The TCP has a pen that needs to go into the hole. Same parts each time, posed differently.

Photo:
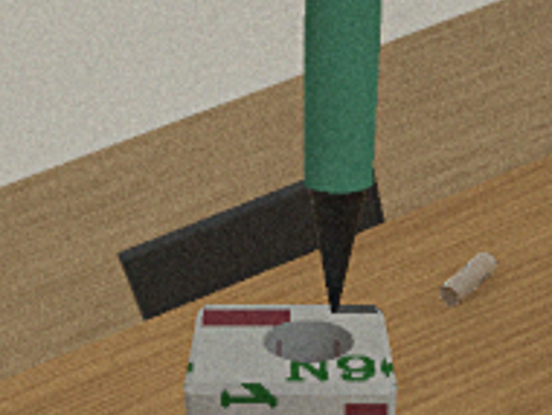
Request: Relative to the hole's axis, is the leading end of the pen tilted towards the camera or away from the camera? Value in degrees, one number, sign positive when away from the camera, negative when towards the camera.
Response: 0.0
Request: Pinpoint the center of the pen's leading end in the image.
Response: (333,312)

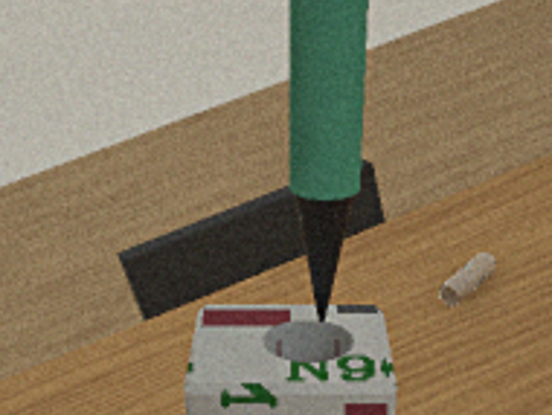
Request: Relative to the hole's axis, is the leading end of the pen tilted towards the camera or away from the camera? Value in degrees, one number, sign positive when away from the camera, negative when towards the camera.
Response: 0.0
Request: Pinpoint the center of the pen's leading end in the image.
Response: (321,320)

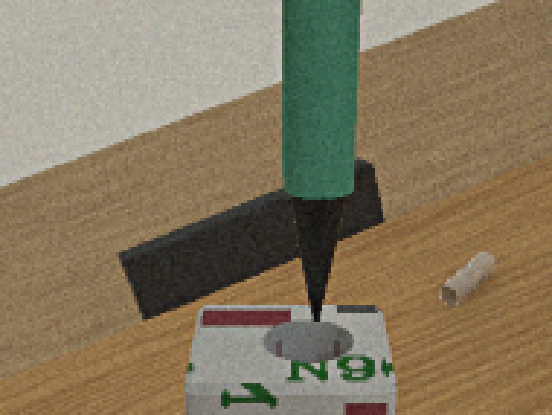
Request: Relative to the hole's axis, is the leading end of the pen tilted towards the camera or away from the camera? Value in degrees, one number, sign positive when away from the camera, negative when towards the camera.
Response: -0.1
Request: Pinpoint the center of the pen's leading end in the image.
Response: (316,321)

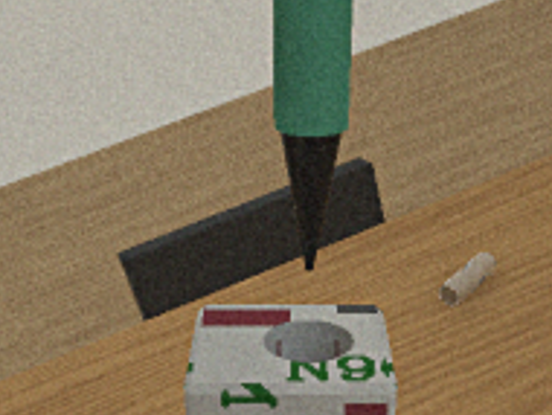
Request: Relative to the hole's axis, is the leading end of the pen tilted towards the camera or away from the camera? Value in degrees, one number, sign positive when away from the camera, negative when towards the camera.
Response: 0.0
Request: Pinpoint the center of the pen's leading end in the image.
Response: (309,270)

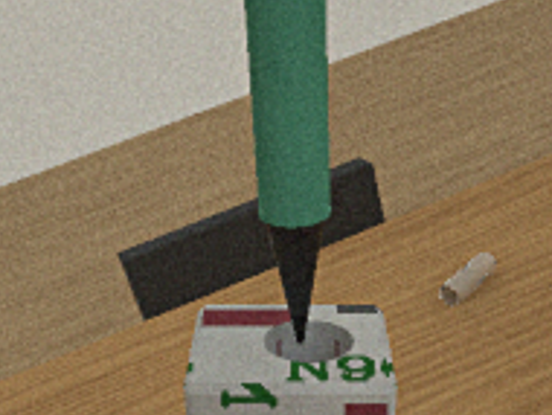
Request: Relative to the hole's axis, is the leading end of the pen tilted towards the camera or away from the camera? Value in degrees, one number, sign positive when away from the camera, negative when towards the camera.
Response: 1.9
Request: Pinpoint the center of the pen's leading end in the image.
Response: (300,342)

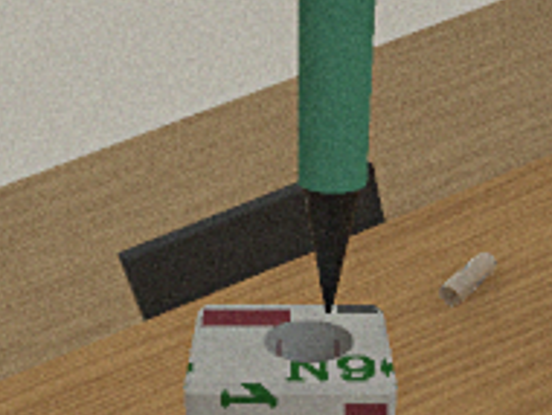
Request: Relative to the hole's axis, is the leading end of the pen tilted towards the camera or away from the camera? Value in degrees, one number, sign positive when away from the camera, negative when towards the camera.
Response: 0.0
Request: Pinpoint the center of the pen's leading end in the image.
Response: (328,312)
